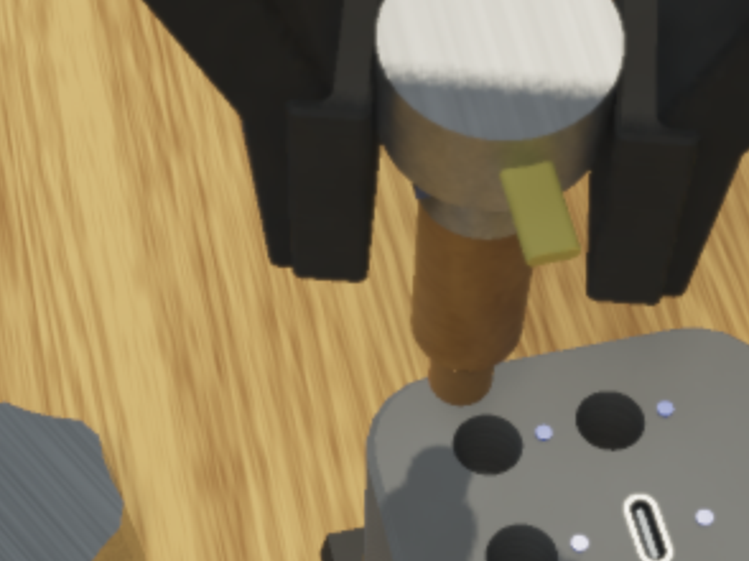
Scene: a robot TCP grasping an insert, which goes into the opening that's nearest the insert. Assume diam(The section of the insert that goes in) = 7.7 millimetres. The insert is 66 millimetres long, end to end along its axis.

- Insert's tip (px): [460, 378]
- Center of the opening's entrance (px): [487, 444]
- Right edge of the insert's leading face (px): [492, 382]
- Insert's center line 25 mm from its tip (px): [472, 272]
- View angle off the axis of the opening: 31°
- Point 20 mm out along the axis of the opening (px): [498, 356]
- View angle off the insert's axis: 27°
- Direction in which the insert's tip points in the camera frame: [-0.04, 0.43, 0.90]
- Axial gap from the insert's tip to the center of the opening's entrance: 12 mm
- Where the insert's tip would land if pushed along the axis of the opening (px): [455, 430]
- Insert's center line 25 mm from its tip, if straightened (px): [472, 254]
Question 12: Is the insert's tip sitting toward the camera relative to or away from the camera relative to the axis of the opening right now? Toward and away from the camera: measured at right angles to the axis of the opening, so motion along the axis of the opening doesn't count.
Away
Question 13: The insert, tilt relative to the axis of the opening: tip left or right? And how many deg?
1° left
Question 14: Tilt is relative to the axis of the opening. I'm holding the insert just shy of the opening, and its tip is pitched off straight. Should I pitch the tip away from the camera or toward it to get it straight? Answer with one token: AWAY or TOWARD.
TOWARD
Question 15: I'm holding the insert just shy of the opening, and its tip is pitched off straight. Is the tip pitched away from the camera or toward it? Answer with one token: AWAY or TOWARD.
AWAY
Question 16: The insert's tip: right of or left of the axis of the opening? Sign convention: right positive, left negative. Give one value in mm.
-4
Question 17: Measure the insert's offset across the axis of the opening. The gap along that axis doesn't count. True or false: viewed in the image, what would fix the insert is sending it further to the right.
True
